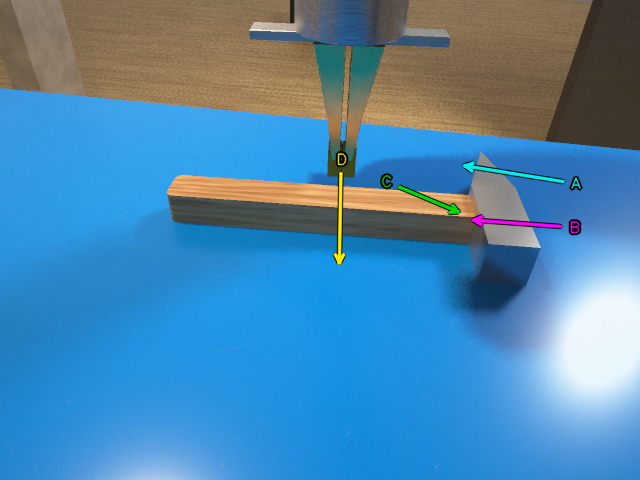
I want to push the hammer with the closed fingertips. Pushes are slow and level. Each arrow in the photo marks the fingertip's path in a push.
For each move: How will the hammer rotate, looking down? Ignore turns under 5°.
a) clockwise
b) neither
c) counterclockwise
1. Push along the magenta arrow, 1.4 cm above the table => b
